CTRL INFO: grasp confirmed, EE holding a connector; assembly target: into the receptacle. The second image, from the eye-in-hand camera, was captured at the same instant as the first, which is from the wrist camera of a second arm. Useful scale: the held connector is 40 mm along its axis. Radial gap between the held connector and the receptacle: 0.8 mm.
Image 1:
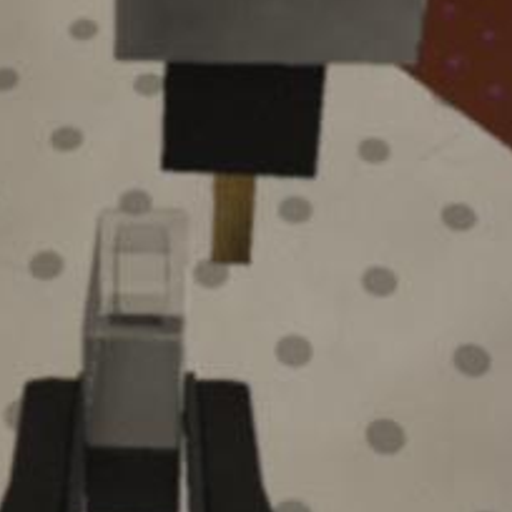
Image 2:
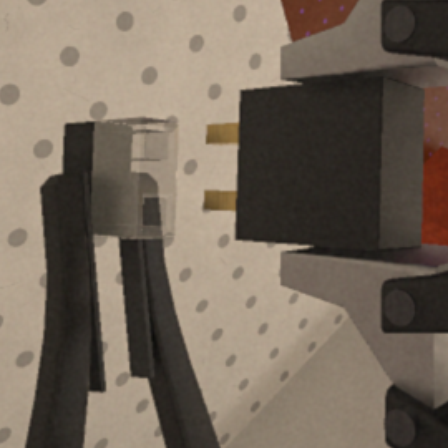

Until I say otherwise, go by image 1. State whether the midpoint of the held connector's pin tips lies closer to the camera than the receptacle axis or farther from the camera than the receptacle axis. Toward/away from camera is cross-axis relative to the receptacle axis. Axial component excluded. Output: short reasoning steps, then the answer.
Image 1: tip at (230, 217), receptacle at (138, 266)
Image 2: tip at (212, 167), receptacle at (158, 178)
Let g be the gap along the axis, d the offset away from image 1's camera, and s the offset to the right in image 1
s ≈ 8.8 mm
In image 1 it looks 4.6 mm out along the axis: 0.82 g + 0.58 d - 0.02 s = 4.6
In image 2 it looks -2.0 mm across the axis (down is positive): -1.0 d + 0.03 s = -2.0
Solving: g = 4.2 mm, d = 2.3 mm
Final answer: farther
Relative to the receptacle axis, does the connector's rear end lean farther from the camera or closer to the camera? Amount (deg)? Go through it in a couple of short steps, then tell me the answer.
If it were straight, the connector would be seen about 57° from end-on
It's seen about 57° from end-on
Its rear end leans 57 - 57 = 0°
Final answer: 0°
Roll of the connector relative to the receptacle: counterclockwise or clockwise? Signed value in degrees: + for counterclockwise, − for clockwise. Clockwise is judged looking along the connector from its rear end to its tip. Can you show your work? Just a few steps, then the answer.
Across its tip, its midline runs from (211, 216) to (249, 218)
Matched to the receptacle, that would run from (211, 216) to (249, 218)
So it's rolled about 0°
Final answer: 0
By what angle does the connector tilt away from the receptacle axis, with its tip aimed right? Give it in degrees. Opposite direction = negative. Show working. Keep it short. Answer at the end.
Tip at (230, 217)
10 mm back along its center line: (235, 127)
If it were straight, that would be at (233, 127)
The difference has a component of 2.1 px right
At about 10.79 px/mm, that's 2.1 / 10.79 = 0.2 mm
Its rear end leans asin(0.2 / 10) = 1° that way, so its tip points left
Final answer: -1
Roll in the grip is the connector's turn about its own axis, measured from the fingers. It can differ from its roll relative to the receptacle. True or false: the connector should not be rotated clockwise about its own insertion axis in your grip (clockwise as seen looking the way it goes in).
True
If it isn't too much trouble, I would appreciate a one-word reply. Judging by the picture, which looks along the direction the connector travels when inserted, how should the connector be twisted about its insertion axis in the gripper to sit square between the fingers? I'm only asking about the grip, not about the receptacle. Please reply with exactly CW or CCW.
CCW
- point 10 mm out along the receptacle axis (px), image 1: (138, 177)
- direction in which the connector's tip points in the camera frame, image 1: [-0.02, 0.89, 0.46]
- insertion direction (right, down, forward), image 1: [0.00, 0.89, 0.46]
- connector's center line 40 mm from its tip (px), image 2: (402, 165)
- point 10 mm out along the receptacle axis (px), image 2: (196, 178)
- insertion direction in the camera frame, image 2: [-0.79, 0.01, 0.62]
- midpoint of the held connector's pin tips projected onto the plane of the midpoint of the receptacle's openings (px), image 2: (195, 167)
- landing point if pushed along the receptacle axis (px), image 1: (228, 255)
